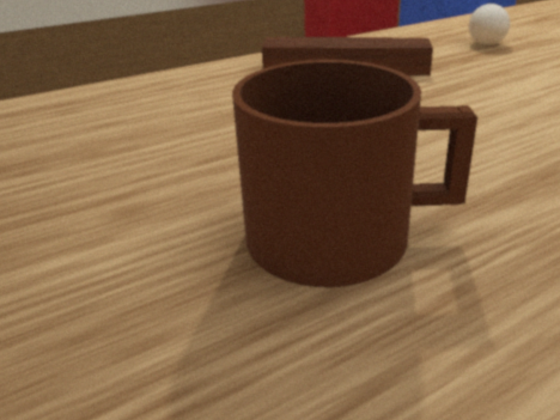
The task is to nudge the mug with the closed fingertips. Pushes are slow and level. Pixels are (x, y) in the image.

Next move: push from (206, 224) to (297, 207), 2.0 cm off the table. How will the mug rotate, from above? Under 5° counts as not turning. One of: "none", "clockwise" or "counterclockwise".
none
